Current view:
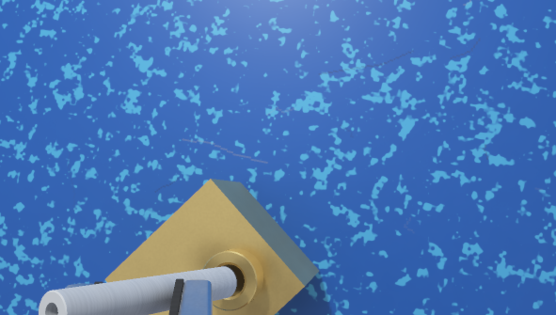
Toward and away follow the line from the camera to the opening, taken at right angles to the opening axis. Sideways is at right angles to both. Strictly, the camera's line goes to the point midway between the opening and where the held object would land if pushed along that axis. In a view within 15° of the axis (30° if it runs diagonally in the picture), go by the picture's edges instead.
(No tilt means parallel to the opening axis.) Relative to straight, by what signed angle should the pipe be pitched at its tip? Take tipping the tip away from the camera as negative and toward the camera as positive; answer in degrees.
-19°
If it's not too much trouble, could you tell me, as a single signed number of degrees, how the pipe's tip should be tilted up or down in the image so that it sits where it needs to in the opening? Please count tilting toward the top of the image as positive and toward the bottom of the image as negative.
+10°
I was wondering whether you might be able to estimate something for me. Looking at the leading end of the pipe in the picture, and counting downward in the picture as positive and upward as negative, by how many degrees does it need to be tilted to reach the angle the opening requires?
-10°
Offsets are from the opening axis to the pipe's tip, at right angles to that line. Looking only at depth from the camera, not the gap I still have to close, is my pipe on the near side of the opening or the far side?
It's on the near side.
